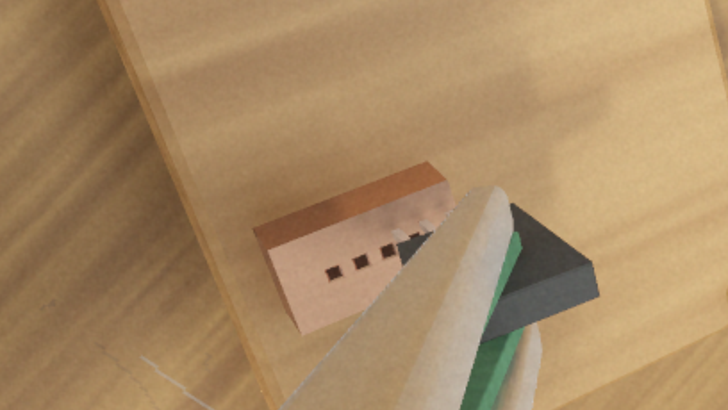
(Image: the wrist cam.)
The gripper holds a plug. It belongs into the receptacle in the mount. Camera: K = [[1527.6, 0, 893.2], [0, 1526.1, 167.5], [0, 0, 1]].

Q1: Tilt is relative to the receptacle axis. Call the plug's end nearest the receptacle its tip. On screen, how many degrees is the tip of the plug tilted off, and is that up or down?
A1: 2°, down
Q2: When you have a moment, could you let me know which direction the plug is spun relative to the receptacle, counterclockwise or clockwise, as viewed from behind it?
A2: Clockwise
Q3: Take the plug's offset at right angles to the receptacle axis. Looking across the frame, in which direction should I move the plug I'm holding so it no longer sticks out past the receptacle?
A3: To the left.
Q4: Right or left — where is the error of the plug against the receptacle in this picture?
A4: Right
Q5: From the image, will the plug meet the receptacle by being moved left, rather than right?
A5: Yes
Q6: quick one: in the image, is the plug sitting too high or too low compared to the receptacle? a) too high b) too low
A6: a
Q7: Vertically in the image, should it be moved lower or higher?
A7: Lower
